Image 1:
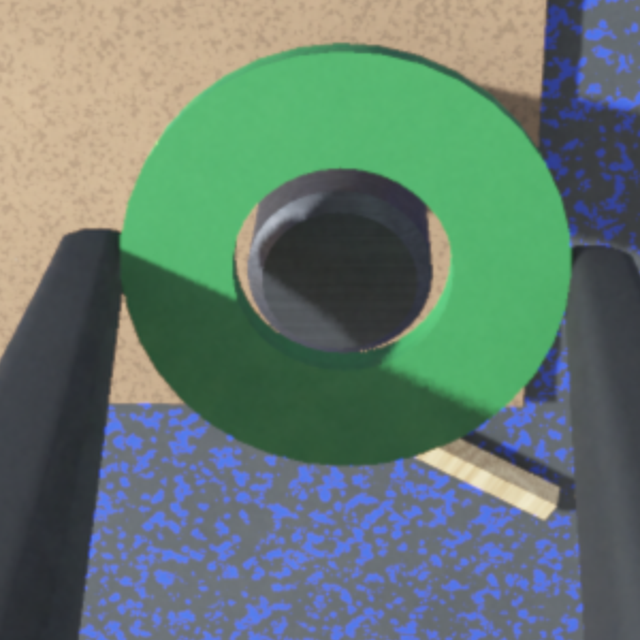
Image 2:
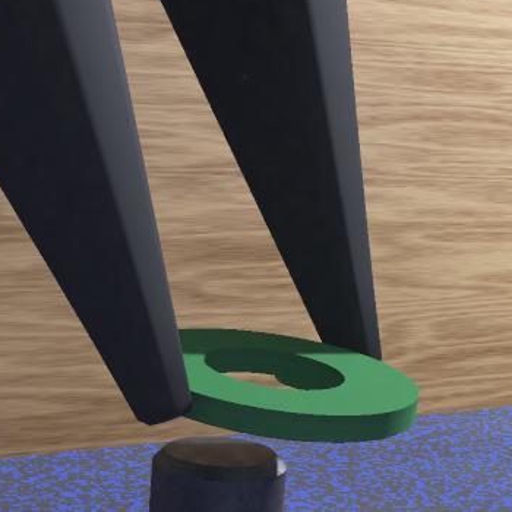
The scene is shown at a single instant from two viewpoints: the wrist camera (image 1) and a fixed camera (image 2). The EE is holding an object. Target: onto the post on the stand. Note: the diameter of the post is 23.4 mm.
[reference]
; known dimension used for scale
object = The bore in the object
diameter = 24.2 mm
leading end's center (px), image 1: [342, 256]
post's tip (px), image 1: [339, 282]
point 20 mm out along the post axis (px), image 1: [335, 370]
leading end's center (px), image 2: [270, 393]
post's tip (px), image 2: [220, 450]
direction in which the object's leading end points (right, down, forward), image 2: [-0.14, 0.99, 0.09]
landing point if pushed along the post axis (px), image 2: [265, 463]
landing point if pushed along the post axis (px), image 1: [344, 210]
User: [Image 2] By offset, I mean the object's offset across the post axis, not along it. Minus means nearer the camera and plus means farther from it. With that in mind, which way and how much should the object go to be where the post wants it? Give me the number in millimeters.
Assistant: +6.1 mm
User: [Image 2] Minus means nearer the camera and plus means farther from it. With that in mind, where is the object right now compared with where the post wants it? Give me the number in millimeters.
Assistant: -6.1 mm
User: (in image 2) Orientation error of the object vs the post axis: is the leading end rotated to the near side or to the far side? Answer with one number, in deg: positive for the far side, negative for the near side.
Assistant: 3
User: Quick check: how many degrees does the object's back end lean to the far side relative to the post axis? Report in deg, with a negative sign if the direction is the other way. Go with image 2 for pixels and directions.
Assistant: -3
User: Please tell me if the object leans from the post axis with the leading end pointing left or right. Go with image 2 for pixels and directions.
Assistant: left
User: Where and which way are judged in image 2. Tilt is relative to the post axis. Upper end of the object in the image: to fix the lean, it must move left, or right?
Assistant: left
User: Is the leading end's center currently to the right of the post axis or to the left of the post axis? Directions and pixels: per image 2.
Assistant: right
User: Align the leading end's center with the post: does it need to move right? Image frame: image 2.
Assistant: no
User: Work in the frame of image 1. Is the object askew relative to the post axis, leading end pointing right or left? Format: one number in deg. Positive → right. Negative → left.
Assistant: 0
